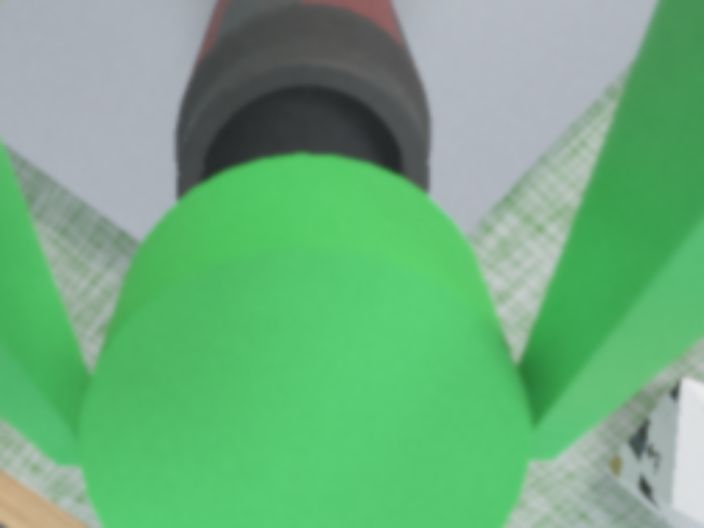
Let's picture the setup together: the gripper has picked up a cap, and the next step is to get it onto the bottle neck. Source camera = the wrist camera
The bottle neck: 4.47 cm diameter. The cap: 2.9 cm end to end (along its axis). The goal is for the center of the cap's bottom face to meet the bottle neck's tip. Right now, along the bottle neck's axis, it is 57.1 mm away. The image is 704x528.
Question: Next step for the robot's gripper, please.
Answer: It's lined up and straight, so guide it straight on.
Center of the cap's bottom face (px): (298, 343)
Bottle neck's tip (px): (301, 194)
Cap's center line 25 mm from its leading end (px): (298, 444)
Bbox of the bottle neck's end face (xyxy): [180, 64, 424, 307]
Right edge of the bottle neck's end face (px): (424, 190)
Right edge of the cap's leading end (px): (488, 339)
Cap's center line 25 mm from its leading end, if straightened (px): (297, 444)
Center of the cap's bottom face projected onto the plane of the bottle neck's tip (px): (298, 197)
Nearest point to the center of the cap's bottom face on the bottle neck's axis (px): (301, 340)
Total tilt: 0.2°
